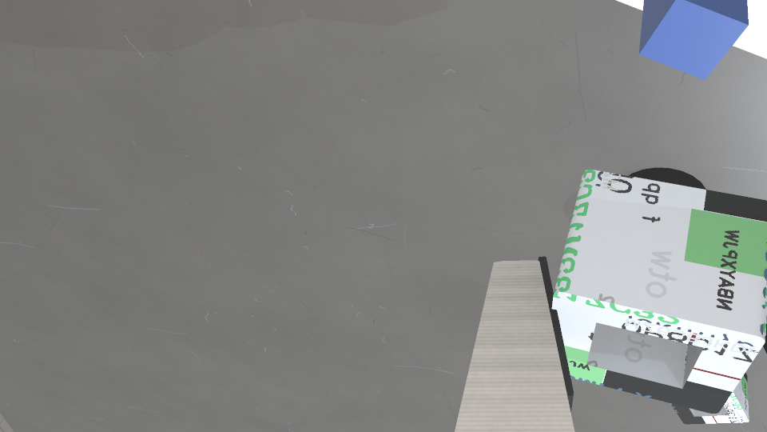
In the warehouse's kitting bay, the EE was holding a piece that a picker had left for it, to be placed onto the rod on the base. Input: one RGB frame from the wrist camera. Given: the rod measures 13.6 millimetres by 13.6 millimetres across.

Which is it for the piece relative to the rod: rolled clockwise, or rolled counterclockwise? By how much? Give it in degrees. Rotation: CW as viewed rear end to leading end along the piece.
19° counterclockwise
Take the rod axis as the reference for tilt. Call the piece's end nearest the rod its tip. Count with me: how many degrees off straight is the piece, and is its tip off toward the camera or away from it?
6 degrees, toward the camera.
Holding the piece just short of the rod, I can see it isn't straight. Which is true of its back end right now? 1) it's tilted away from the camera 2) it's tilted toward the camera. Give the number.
1
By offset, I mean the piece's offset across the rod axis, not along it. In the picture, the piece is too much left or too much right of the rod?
Too much left
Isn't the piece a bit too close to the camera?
No
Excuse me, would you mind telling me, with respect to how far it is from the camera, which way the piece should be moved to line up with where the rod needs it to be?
Nearer the camera
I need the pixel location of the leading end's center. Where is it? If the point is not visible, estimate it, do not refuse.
(660, 234)
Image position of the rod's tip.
(691, 40)
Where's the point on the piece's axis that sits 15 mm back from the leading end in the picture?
(647, 315)
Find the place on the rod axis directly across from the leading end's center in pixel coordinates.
(688, 201)
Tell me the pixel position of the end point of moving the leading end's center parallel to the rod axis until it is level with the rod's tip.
(668, 74)
